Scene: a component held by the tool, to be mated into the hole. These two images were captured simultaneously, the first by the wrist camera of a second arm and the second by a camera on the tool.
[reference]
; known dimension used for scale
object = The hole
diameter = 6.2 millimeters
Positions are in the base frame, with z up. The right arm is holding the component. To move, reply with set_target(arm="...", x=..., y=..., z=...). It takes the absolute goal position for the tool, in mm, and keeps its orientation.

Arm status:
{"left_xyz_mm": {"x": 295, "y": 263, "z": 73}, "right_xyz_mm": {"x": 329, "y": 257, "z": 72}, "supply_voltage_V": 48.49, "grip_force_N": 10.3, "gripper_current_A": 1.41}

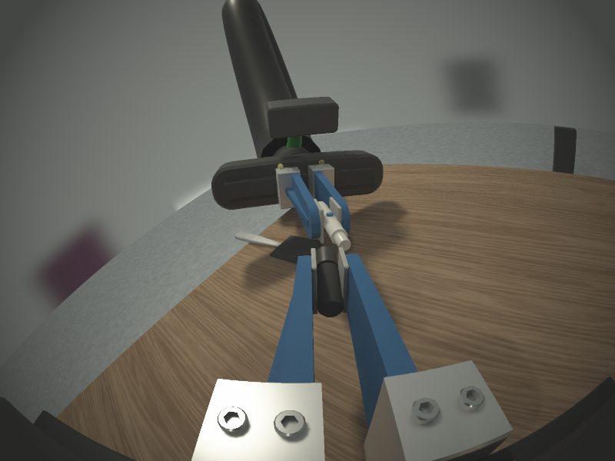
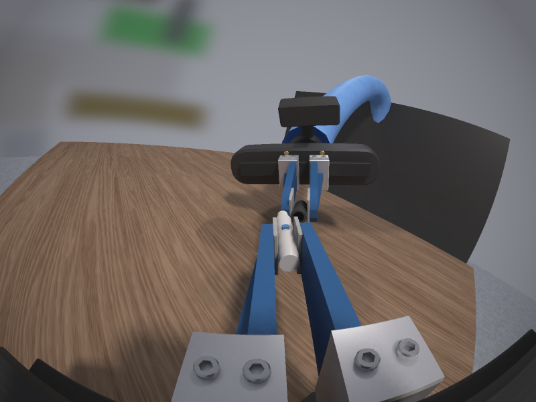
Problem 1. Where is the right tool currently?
{"x": 329, "y": 257, "z": 72}
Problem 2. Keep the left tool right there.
set_target(arm="left", x=295, y=263, z=73)
